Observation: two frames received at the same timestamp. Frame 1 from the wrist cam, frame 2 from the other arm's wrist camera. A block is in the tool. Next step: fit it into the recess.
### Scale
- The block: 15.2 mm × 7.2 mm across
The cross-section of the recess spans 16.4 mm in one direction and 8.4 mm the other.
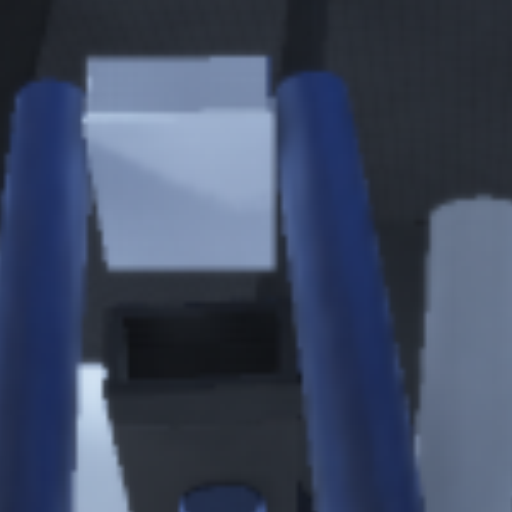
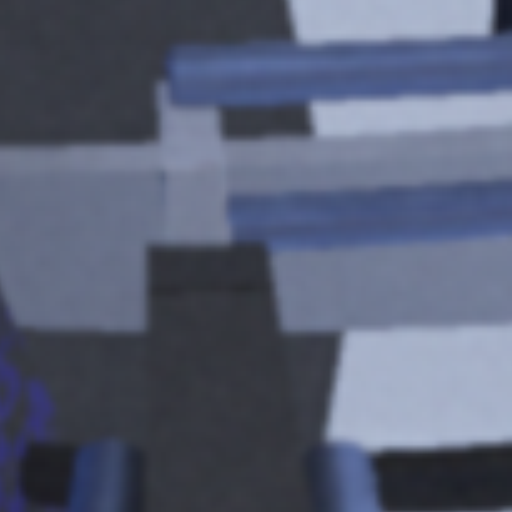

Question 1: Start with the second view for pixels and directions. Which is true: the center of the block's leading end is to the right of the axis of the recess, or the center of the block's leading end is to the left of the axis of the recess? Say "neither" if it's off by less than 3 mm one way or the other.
neither
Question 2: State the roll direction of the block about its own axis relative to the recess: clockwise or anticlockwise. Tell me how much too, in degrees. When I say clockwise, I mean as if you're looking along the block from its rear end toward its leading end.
3.0° clockwise
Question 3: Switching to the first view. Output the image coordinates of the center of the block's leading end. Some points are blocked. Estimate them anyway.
(192, 242)
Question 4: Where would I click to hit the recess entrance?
(200, 345)
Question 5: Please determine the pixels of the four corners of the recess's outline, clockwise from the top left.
(122, 317), (276, 308), (282, 371), (121, 380)
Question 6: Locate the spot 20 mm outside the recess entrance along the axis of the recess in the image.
(191, 237)
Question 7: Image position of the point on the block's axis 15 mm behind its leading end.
(183, 141)
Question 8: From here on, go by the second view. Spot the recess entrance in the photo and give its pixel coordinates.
(207, 319)
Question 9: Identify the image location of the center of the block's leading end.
(196, 221)
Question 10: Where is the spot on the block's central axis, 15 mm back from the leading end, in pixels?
(191, 157)
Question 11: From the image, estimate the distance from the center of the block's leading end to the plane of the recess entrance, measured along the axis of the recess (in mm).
18.5
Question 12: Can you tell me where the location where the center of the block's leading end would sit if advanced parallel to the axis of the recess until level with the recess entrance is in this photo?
(202, 319)
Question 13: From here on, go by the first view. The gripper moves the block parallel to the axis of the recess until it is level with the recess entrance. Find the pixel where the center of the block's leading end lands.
(200, 341)
